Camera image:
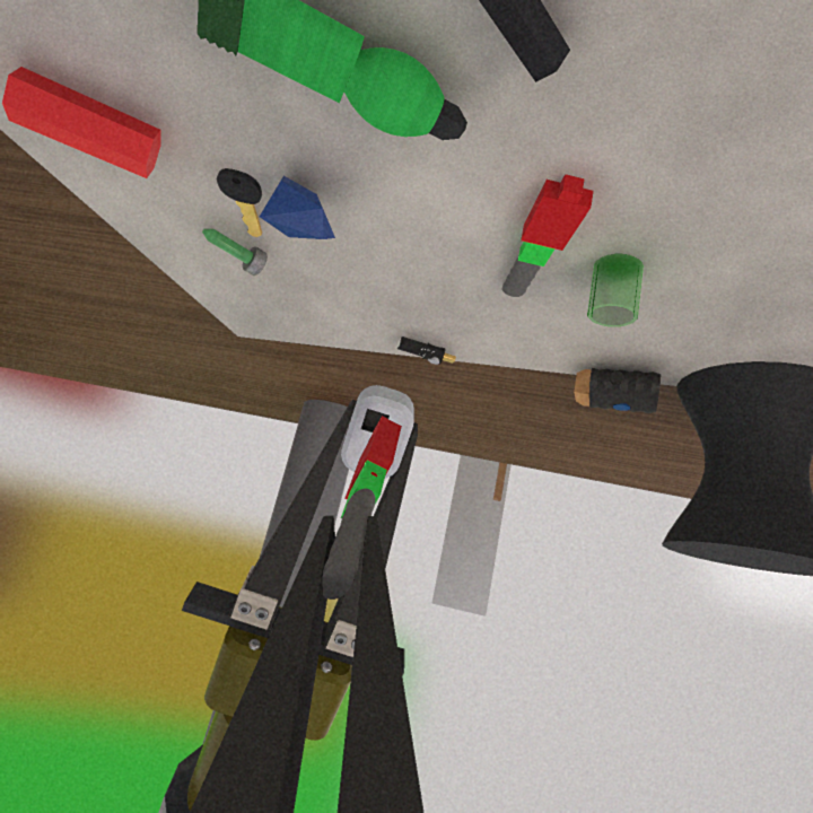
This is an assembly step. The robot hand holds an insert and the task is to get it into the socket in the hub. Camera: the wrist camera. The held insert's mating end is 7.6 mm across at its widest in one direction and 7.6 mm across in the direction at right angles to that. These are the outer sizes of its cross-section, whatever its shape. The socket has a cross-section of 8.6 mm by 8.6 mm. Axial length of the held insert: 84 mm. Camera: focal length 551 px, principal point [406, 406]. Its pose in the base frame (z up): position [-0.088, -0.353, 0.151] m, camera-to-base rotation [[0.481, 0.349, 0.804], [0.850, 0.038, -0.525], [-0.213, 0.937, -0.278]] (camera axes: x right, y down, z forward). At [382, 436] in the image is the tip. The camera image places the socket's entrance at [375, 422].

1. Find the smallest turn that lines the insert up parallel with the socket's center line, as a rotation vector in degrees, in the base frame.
[-2, 0, -3]
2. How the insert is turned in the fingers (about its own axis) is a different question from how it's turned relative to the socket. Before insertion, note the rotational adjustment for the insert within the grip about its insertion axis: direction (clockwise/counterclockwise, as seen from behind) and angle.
Counterclockwise, 26°
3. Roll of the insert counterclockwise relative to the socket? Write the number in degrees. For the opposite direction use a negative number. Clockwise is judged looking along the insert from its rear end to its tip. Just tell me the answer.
-9
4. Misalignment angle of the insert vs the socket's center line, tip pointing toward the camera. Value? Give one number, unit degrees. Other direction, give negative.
1
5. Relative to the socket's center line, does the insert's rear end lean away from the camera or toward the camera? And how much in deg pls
Away, 1 deg
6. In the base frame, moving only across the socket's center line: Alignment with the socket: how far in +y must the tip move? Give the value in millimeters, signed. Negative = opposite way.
-3.1
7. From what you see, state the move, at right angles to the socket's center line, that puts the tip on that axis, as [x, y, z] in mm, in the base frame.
[-1.9, -3.1, 0.5]
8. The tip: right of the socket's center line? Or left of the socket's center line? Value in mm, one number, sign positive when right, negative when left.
3.6
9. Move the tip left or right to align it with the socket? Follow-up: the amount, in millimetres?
Left, 3.6 mm
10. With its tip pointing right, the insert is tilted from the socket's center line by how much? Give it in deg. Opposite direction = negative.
4
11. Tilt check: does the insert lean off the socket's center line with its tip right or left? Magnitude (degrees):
Right, 4 deg
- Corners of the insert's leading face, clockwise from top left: [377, 423], [396, 432], [387, 449], [368, 440]
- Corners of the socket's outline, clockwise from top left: [367, 409], [388, 415], [382, 435], [361, 428]
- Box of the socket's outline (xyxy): [361, 409, 388, 435]
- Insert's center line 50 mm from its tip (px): [360, 504]
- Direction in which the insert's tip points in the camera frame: [0.08, -0.33, 0.94]
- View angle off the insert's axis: 24 deg
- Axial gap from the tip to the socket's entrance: 13.9 mm
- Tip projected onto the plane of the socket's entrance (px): [384, 423]
